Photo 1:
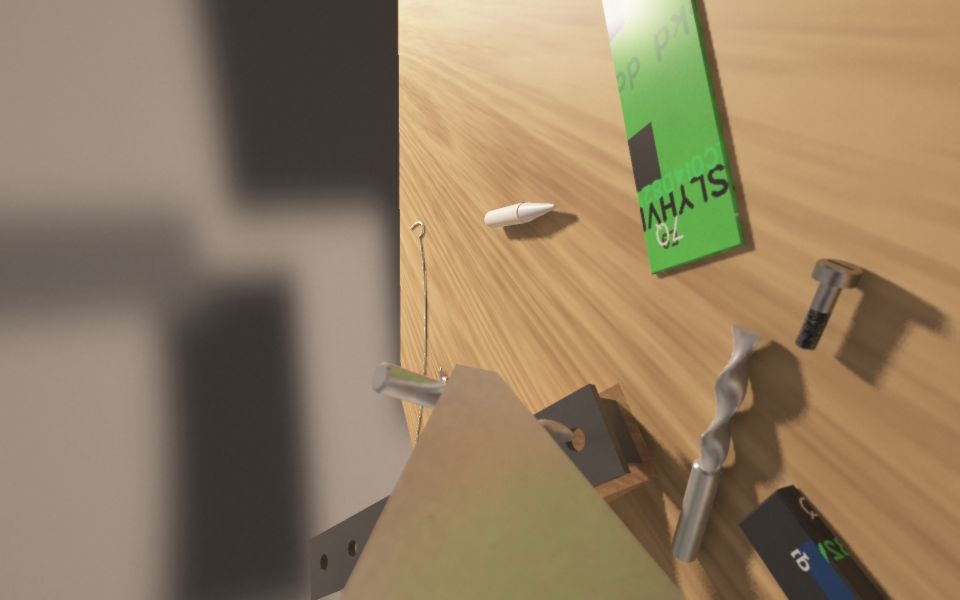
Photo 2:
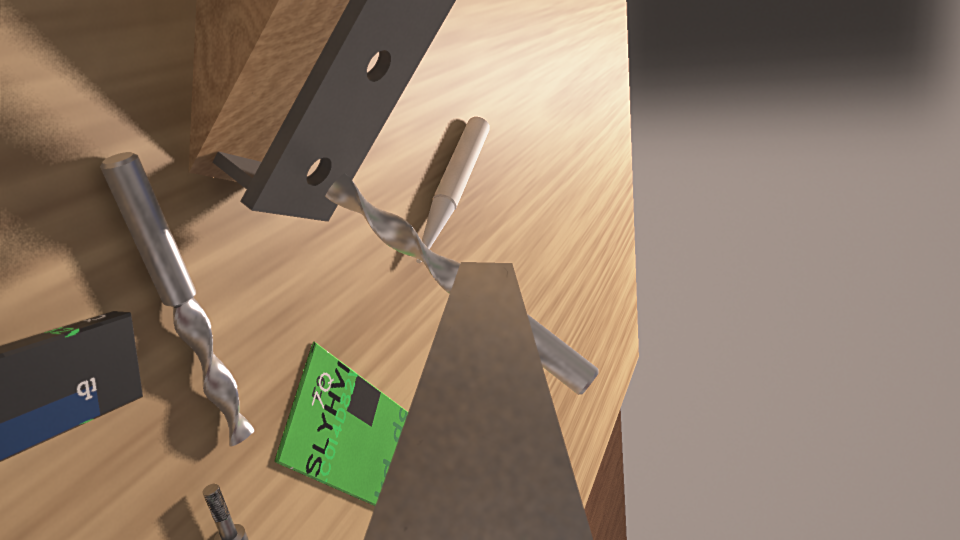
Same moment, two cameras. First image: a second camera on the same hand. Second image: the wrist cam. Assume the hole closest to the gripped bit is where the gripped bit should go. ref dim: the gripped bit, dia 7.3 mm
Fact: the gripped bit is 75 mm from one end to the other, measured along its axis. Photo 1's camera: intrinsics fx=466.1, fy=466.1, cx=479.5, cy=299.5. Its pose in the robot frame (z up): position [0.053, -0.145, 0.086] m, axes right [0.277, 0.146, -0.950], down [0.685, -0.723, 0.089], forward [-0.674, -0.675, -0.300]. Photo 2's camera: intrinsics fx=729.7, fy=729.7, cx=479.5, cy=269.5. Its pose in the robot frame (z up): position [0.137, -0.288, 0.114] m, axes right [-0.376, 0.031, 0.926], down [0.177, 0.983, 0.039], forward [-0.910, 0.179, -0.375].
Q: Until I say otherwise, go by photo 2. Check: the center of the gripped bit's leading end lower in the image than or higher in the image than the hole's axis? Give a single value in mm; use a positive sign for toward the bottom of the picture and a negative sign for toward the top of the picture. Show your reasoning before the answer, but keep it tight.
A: Leading end at [335, 185], hole at [319, 171]
Gap along the axis ≈ 5.3 mm
Pushed straight in, it lands at [320, 173]
Its miss has a component of 0.9 px toward the bottom of the picture
Scale that way ≈ 4.17 px/mm
Offset = 0.9 / 4.17 = 0.2 mm
Answer: 0.2

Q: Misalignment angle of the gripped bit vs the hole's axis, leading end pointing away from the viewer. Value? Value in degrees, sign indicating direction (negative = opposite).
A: -9
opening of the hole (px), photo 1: [575, 439]
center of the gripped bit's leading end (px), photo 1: [566, 436]
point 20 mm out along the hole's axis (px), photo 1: [538, 438]
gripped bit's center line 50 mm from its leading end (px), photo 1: [457, 401]
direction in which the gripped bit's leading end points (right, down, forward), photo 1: [0.69, 0.37, 0.62]
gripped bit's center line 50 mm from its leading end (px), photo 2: [500, 313]
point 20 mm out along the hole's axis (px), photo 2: [379, 216]
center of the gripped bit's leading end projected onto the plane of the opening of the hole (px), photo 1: [575, 437]
